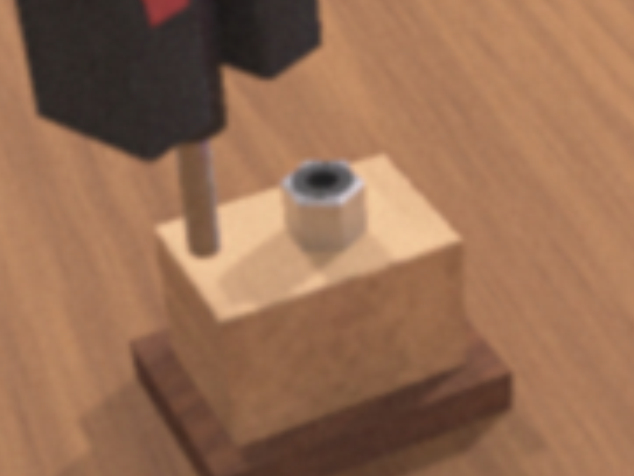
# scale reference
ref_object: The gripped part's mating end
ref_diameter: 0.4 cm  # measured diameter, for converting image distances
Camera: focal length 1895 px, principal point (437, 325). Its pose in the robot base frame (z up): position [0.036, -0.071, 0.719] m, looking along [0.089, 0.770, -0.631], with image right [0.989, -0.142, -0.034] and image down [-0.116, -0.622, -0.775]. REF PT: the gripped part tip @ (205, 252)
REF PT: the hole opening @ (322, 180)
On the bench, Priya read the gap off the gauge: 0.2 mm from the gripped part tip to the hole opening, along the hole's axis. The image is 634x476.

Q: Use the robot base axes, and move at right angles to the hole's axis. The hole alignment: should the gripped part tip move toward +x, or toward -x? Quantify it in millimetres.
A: 14.9 mm +x
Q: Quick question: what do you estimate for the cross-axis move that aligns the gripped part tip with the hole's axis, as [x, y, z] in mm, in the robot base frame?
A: [14.9, 12.4, 0.0]
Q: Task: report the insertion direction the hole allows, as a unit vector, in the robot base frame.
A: [0.00, 0.00, -1.00]
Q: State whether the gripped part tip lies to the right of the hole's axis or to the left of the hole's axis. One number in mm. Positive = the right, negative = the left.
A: -14.8
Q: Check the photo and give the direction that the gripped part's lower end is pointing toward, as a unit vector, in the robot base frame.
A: [-0.02, 0.01, -1.00]
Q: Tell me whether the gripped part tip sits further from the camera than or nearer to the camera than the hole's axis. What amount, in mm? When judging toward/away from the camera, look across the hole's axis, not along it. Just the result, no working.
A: 12.5 mm nearer
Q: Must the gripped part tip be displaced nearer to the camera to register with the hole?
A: No
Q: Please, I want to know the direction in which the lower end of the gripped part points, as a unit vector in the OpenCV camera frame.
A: [0.02, 0.77, 0.64]
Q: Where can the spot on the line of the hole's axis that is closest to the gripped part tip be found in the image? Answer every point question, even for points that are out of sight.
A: (322, 179)
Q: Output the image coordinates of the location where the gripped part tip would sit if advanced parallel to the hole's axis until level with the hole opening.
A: (205, 253)
